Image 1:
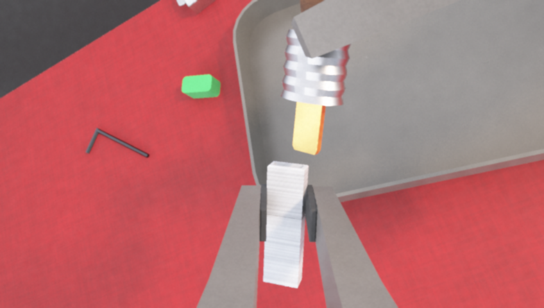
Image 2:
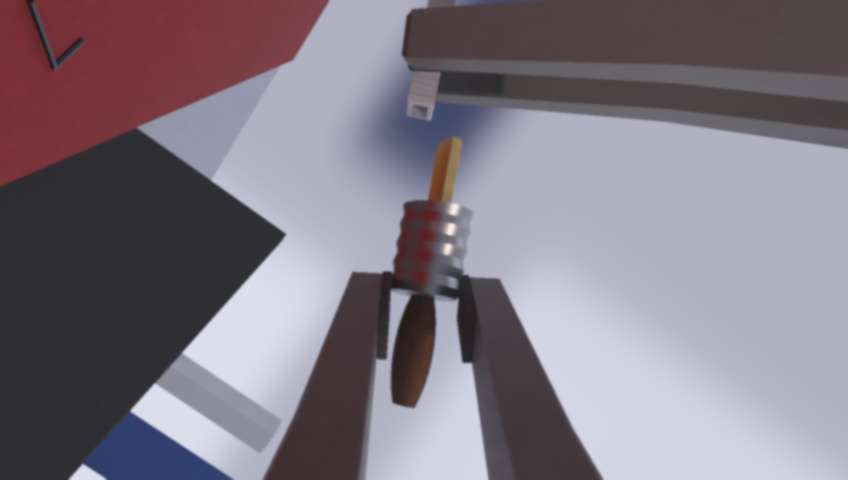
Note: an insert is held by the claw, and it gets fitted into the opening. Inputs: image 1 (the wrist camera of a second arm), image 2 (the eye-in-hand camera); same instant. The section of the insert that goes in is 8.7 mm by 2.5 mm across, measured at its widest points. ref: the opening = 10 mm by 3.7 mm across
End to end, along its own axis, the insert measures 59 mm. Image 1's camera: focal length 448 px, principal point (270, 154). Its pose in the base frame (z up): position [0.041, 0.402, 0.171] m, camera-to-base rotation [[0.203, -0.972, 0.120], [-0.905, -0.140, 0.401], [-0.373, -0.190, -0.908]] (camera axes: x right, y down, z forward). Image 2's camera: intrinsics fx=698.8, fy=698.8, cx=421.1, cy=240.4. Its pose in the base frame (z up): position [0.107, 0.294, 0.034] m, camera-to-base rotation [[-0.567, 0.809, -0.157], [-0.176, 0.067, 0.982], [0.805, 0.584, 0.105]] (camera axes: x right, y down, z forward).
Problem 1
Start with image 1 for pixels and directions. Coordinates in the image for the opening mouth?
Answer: (288, 165)
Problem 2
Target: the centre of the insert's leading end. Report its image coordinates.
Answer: (305, 151)
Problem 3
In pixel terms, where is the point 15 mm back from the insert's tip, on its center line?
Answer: (311, 103)
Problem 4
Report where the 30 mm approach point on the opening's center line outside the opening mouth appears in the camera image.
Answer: (292, 73)
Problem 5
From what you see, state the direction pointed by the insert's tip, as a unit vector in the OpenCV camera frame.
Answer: [-0.08, 0.95, 0.29]
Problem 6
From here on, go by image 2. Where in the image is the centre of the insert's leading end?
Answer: (450, 141)
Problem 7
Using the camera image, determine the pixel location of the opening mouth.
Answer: (419, 111)
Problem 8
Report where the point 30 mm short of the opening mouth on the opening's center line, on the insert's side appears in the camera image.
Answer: (393, 234)
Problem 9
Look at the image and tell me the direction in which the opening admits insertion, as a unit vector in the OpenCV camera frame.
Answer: [0.20, -0.97, 0.10]
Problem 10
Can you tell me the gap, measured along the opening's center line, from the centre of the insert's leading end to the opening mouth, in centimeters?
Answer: 0.74
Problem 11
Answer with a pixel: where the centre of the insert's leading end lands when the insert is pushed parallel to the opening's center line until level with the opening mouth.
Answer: (456, 109)
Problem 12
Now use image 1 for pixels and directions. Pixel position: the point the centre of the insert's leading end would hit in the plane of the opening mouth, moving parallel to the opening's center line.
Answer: (304, 174)
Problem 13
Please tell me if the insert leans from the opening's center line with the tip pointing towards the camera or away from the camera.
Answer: away
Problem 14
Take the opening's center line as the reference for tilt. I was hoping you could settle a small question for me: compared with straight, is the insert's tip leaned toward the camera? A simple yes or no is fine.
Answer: No
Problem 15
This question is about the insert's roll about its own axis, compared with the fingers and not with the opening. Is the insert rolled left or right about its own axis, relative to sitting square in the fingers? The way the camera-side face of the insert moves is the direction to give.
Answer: left
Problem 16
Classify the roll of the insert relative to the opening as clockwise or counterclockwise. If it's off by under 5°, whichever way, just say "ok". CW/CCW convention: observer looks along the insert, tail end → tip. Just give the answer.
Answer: clockwise
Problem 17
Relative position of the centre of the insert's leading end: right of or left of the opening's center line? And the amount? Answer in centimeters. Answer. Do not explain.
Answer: 0.54 cm right
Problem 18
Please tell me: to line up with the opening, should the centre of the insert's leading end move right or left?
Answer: left
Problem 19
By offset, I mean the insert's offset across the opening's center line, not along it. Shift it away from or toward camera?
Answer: Away
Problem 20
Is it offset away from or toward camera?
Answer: Toward
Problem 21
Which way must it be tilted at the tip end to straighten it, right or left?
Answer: right
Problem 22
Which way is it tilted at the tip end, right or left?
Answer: left
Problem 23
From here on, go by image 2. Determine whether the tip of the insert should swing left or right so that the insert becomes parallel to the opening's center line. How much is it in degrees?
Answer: 1° right
